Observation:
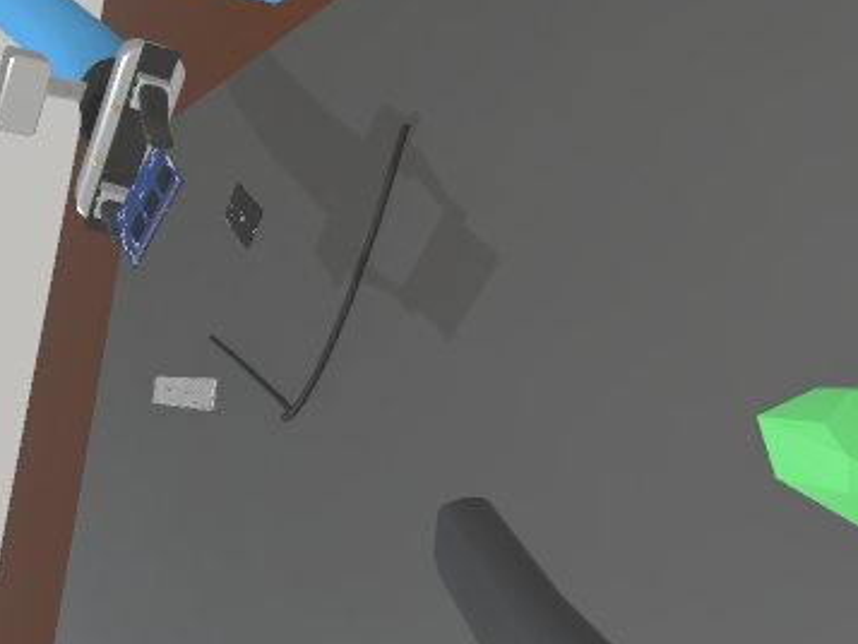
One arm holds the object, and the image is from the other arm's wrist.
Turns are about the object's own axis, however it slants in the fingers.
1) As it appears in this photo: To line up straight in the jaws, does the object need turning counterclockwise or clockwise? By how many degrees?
counterclockwise, 8 degrees
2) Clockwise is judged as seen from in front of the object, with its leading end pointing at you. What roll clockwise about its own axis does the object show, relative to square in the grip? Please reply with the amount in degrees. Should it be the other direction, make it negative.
8
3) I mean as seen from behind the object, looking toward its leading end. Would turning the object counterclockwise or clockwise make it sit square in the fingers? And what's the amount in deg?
clockwise, 8 degrees
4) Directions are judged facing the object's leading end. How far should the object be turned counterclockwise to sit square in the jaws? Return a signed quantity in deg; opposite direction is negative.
8
